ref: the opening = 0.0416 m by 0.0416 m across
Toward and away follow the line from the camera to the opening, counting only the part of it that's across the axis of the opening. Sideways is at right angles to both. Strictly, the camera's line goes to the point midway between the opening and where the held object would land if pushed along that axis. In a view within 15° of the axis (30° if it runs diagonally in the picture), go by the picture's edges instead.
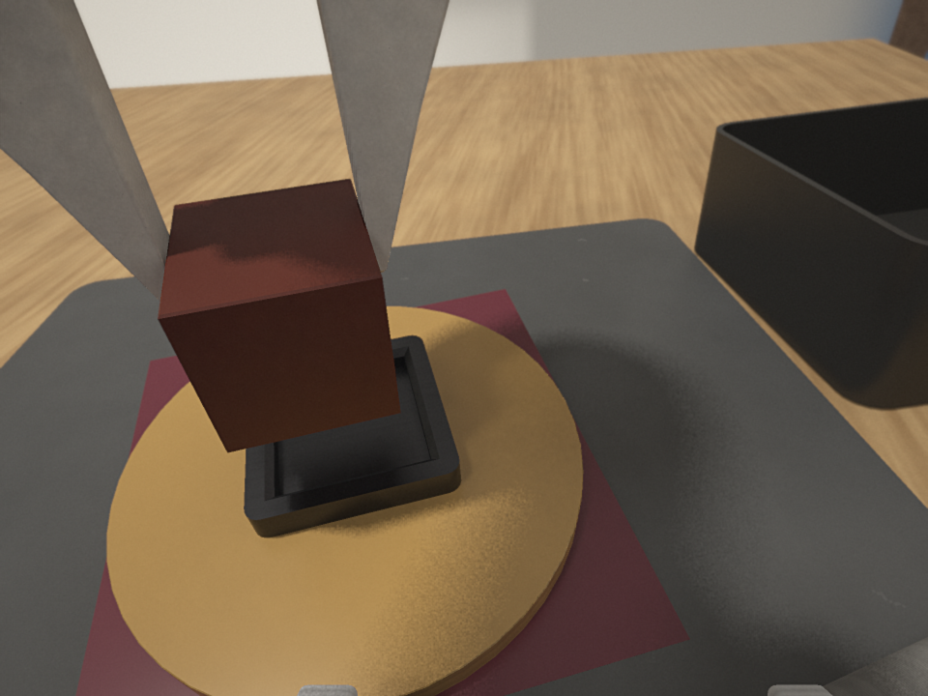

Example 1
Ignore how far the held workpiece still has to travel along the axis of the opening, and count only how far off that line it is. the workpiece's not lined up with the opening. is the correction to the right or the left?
to the right

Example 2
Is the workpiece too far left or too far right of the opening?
left

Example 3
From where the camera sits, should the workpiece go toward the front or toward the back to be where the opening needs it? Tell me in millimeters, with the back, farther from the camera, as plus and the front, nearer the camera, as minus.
+4.5 mm

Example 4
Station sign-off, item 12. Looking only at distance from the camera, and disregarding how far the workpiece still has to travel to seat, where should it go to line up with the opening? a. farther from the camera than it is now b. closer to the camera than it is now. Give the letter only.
a

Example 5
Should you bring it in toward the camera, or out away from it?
Out away from it

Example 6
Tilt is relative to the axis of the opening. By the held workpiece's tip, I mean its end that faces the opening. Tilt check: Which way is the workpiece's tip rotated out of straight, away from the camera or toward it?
The tip is rotated 2.1° away from the camera.

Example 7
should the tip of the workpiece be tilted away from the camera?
no

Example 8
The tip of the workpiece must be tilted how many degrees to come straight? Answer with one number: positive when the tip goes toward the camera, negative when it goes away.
+2.1°

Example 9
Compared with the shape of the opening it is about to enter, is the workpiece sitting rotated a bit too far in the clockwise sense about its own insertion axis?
No

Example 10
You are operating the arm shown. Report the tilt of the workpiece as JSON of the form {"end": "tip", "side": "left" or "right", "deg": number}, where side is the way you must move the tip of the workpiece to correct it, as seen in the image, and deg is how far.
{"end": "tip", "side": "right", "deg": 1.8}
